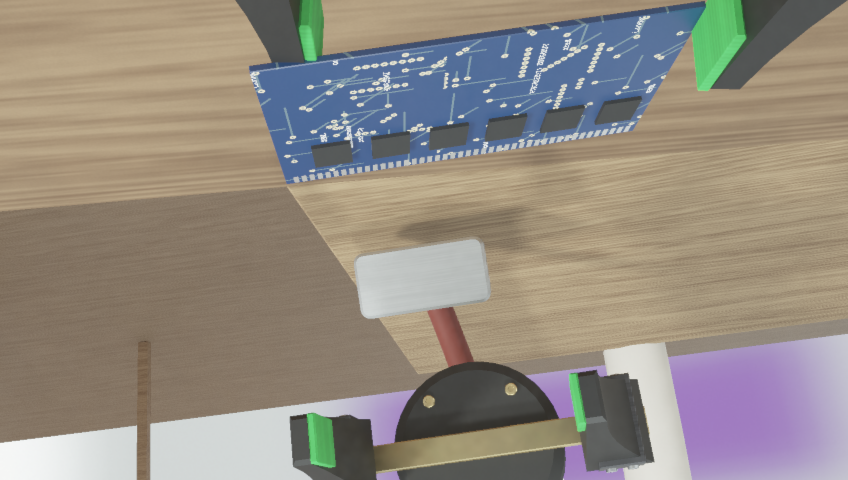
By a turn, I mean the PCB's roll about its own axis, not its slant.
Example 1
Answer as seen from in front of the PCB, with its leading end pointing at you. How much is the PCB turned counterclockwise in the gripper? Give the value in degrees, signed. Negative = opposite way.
-11
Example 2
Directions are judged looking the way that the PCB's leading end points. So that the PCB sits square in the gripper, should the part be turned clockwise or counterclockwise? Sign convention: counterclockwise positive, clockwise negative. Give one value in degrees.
-11
